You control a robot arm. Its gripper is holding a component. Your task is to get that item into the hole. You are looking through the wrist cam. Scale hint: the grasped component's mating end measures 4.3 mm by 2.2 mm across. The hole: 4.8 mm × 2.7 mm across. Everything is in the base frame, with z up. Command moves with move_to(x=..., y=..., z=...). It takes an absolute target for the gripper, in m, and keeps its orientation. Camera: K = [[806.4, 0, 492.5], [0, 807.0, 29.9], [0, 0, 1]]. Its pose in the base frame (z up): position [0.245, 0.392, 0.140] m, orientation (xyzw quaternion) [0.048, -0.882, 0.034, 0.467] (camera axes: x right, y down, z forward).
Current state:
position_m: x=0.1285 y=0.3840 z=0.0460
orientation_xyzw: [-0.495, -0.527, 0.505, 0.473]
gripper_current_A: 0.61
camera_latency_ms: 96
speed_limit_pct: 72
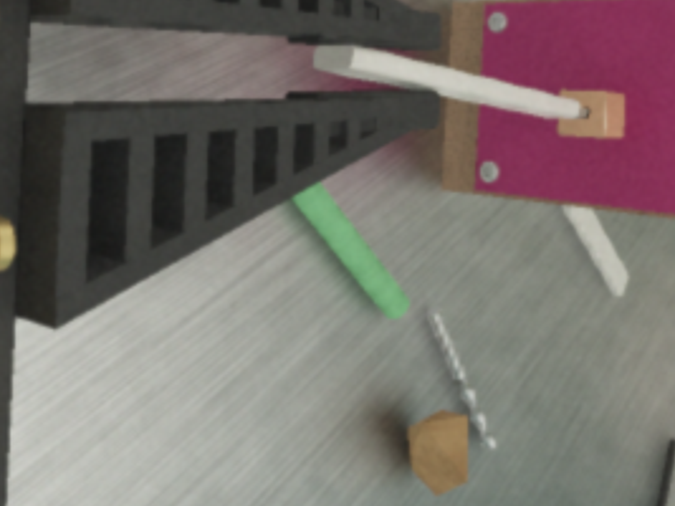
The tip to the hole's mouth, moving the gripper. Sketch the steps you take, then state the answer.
Now at x=0.1285 y=0.3840 z=0.0460
Move by x=-0.0004 y=0.0000 z=0.0001
x: 0.1285 - 0.0004 = 0.1281
y: 0.3840 + 0.0000 = 0.3840
z: 0.0460 + 0.0001 = 0.0461
=> move_to(x=0.1281, y=0.3840, z=0.0461)
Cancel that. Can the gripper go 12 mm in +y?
move_to(x=0.1285, y=0.3960, z=0.0460)
